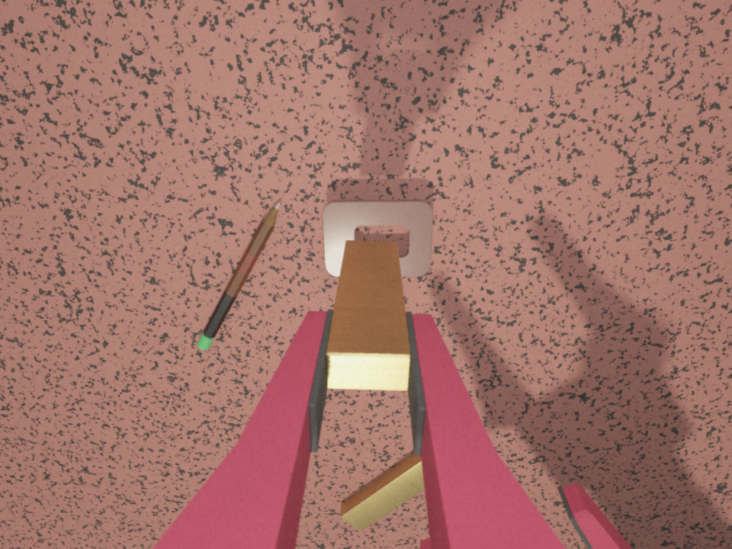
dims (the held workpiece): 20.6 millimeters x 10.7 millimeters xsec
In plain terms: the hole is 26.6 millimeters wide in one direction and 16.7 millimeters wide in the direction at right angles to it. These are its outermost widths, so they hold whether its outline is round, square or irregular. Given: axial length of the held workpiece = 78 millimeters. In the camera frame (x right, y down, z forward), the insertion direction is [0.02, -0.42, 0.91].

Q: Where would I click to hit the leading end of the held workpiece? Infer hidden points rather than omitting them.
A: (371, 252)
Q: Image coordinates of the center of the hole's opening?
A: (381, 241)
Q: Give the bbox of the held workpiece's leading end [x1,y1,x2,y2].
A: [346, 240, 396, 264]
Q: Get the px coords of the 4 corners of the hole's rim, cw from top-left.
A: (353, 225), (409, 225), (408, 257), (354, 257)
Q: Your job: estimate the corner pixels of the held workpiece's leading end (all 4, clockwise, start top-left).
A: (346, 240), (396, 242), (394, 264), (346, 263)
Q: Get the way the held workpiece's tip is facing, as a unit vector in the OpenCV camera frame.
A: [0.02, -0.42, 0.91]
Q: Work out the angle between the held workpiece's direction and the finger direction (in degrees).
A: 0.0 degrees
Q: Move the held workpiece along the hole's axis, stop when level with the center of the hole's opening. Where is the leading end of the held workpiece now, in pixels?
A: (371, 224)
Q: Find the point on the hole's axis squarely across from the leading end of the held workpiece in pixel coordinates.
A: (382, 271)
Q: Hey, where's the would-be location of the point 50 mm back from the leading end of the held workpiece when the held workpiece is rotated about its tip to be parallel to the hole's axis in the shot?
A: (369, 314)
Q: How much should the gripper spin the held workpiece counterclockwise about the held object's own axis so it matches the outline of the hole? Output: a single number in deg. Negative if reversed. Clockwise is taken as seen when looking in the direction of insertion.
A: 1.8
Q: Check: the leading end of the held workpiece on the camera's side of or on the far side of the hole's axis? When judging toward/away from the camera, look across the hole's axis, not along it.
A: Camera's side
